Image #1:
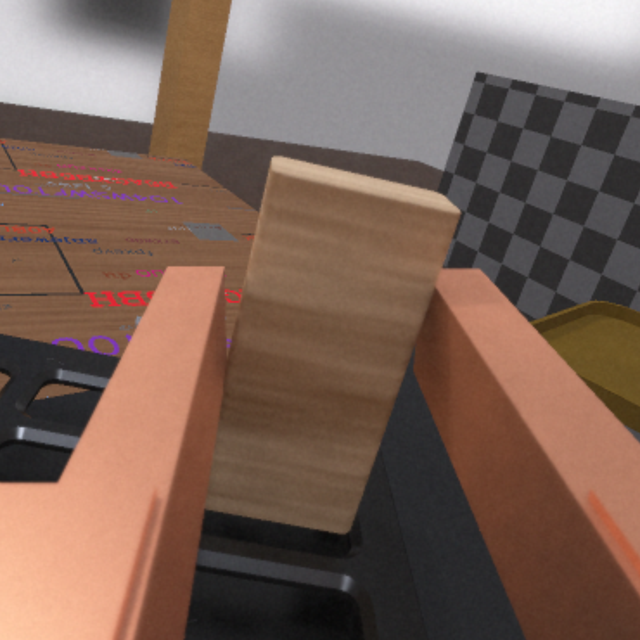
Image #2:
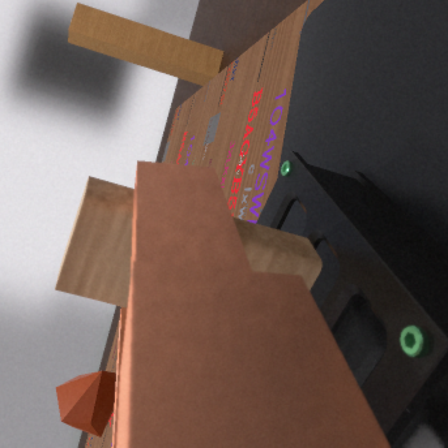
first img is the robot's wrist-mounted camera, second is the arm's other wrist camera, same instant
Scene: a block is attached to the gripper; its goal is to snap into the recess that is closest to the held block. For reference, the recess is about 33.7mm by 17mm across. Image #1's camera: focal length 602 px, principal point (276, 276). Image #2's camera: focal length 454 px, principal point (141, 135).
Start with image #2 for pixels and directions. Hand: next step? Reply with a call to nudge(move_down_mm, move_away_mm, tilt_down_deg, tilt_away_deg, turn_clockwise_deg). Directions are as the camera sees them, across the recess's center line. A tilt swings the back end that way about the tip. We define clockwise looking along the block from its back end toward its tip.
nudge(0.1, -0.2, 0, 0, 0)
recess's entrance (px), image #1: (271, 507)
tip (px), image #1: (274, 496)
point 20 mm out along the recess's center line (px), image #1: (294, 428)
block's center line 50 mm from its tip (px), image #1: (337, 275)
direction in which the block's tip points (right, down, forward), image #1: [-0.22, 0.91, 0.36]
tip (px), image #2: (291, 291)
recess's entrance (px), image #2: (300, 294)
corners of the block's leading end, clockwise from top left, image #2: (305, 234), (324, 264), (277, 349), (263, 313)
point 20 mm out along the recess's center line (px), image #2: (237, 277)
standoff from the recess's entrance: 3 mm
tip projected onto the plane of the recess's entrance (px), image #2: (300, 293)
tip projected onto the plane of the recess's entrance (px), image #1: (271, 506)
